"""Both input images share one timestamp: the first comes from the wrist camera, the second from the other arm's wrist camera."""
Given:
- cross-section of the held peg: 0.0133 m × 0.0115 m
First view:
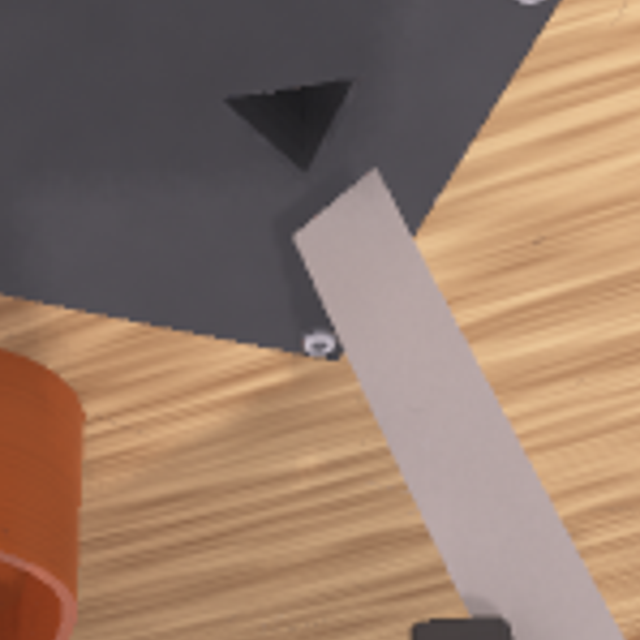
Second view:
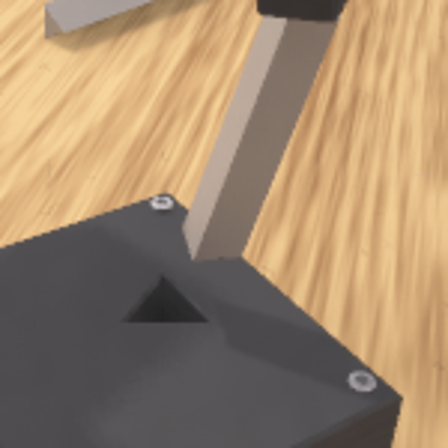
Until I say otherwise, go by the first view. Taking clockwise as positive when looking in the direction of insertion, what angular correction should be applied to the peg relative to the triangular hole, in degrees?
33°
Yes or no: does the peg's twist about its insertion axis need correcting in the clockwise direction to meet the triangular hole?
Yes
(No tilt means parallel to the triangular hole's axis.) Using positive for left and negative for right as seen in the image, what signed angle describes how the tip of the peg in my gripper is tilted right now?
16°
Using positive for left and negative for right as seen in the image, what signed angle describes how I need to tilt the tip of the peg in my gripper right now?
-16°
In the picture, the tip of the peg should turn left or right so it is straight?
right
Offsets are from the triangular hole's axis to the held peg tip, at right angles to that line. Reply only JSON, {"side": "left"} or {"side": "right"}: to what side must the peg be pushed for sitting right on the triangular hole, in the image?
{"side": "left"}
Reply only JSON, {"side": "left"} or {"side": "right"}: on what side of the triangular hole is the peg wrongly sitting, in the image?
{"side": "right"}
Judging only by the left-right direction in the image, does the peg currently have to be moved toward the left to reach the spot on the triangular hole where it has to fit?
Yes
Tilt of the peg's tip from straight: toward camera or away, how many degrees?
Toward, 9°
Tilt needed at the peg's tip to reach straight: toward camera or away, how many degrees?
Away, 9°
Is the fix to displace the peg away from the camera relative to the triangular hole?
No
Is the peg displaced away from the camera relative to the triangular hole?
Yes
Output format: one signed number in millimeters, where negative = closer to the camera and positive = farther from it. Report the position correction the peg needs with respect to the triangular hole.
-4.6
